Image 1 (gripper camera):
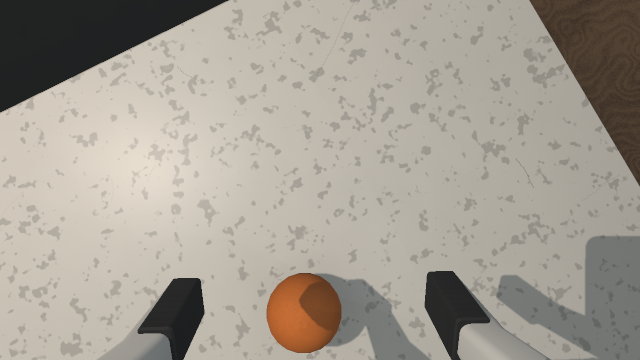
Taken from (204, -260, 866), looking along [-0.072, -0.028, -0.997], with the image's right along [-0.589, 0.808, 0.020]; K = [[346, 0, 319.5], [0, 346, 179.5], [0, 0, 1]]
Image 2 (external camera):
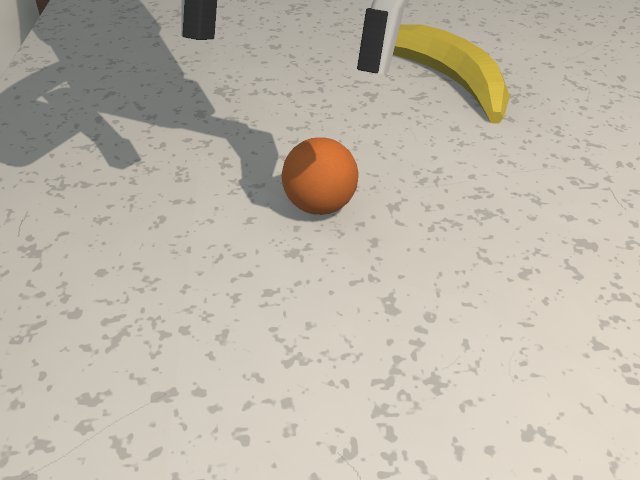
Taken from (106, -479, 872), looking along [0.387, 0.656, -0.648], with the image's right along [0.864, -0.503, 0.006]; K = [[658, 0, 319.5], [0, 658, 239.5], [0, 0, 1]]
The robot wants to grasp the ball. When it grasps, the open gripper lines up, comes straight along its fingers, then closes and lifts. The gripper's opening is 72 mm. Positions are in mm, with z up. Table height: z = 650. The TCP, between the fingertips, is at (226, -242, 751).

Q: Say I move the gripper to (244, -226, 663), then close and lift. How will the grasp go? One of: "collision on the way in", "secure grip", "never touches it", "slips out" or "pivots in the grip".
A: secure grip
